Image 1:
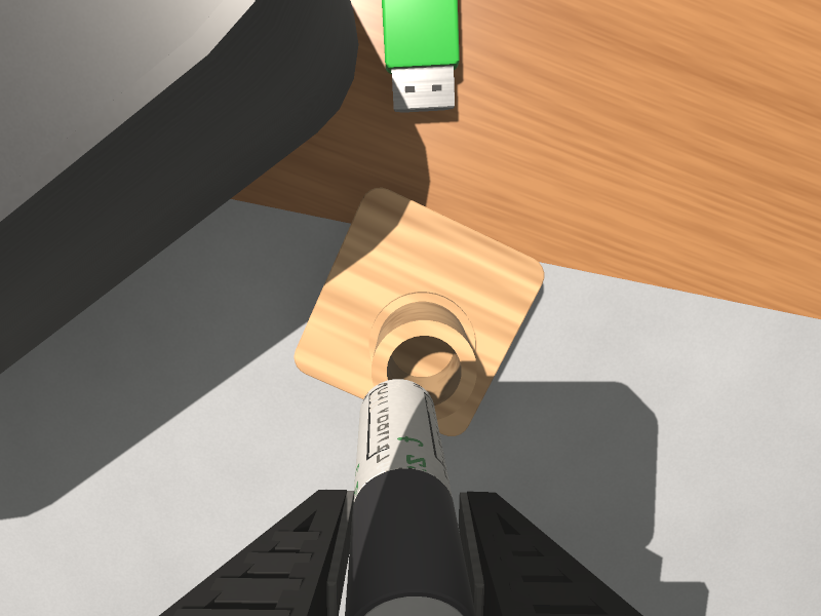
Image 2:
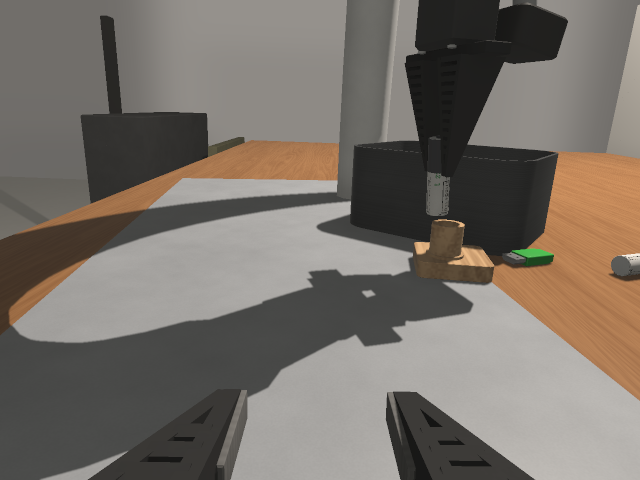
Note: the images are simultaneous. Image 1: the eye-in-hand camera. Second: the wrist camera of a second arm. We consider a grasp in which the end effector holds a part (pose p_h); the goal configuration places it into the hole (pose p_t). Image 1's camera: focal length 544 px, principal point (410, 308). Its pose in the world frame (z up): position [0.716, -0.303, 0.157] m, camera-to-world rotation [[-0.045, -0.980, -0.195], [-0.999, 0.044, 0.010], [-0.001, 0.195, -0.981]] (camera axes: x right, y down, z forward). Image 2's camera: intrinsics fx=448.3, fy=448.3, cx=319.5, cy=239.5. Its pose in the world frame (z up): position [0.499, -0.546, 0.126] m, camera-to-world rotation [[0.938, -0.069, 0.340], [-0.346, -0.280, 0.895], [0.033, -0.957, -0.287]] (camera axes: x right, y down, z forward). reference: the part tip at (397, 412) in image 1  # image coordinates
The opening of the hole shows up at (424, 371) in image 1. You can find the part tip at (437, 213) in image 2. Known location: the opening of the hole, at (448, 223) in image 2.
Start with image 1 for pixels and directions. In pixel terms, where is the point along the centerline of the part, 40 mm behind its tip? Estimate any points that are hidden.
(407, 573)
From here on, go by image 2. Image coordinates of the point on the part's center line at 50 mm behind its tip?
(440, 137)
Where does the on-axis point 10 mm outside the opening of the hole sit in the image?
(449, 208)
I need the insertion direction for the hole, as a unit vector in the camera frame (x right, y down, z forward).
[-0.03, 0.96, 0.29]
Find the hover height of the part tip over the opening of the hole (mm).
6 mm
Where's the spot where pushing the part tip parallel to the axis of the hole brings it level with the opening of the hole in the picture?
(436, 221)
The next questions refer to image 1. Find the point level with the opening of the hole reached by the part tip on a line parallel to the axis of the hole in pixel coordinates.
(398, 400)
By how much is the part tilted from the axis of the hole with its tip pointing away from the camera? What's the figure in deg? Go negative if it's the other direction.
-6
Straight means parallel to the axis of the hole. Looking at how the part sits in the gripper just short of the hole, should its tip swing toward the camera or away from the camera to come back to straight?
Its tip should swing 6° away from the camera.
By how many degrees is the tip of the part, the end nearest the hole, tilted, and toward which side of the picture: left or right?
3° to the left
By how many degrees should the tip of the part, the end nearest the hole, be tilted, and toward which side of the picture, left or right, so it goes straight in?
3° to the right
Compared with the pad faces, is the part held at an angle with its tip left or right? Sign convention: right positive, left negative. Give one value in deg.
-3
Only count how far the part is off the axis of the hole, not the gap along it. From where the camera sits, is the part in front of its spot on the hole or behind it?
behind
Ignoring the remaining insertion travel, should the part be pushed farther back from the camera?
No.
